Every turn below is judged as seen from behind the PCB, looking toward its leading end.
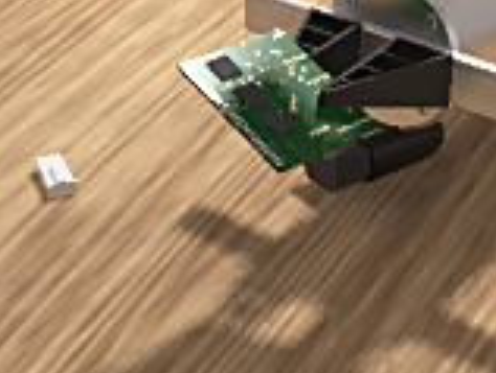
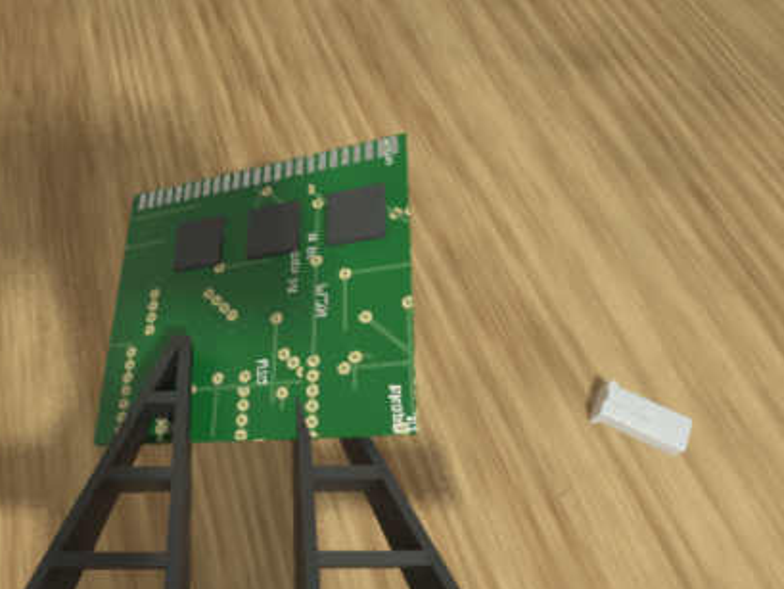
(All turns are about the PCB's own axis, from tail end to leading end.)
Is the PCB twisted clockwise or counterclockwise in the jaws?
counterclockwise
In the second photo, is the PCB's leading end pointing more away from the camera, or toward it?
away
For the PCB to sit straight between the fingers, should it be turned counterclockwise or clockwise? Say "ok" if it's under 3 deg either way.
clockwise
